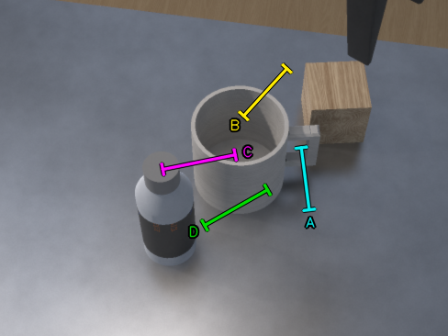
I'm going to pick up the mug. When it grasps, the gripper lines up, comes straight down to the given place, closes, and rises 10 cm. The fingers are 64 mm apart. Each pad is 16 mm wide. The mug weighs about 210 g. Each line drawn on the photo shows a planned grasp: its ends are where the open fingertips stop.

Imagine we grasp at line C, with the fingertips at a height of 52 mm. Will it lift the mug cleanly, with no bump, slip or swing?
Yes.
